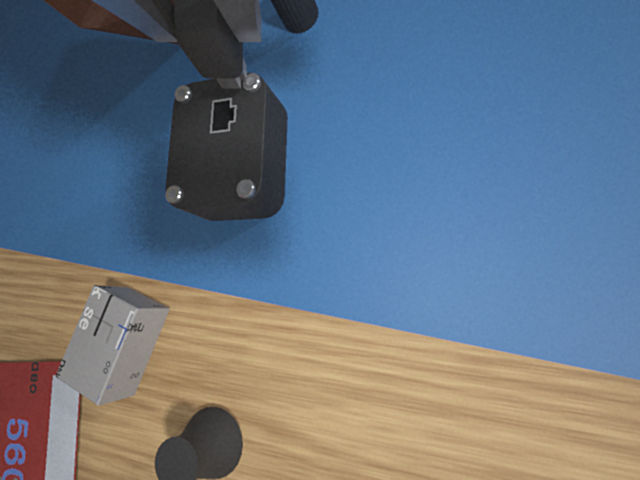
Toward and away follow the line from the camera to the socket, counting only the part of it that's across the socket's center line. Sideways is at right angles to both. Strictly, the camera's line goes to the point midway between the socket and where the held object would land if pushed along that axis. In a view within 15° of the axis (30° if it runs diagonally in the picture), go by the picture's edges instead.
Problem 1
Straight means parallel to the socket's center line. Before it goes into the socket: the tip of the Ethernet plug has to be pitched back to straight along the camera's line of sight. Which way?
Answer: Toward the lens
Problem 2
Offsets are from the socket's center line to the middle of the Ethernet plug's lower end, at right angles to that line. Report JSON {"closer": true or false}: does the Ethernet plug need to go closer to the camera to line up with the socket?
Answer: {"closer": true}
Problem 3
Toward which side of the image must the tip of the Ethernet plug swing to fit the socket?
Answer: Right
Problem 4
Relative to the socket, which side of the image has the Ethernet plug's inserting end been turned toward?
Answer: Left
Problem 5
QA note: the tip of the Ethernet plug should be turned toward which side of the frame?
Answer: Right
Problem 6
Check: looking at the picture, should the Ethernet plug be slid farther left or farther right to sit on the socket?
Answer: Farther left
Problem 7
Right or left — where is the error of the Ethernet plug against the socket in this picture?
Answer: Right
